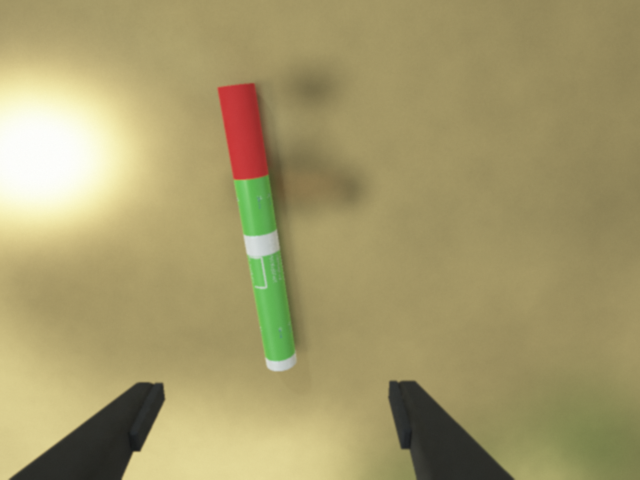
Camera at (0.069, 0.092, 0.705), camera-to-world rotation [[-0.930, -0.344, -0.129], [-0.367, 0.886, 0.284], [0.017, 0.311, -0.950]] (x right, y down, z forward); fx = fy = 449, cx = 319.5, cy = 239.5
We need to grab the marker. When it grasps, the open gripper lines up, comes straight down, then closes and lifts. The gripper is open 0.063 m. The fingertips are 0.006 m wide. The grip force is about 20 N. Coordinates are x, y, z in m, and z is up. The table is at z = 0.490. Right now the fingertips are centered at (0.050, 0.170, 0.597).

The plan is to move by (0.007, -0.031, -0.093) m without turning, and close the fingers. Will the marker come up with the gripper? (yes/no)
no

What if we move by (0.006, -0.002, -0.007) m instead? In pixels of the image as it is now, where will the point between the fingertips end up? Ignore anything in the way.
(261, 364)

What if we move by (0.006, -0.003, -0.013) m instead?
(265, 349)

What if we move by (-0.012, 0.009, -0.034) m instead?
(306, 359)

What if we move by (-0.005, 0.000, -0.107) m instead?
(301, 260)

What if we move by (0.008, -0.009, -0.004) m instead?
(263, 348)

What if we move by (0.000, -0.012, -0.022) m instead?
(294, 318)

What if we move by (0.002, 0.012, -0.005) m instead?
(258, 408)

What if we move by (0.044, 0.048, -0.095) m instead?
(176, 318)
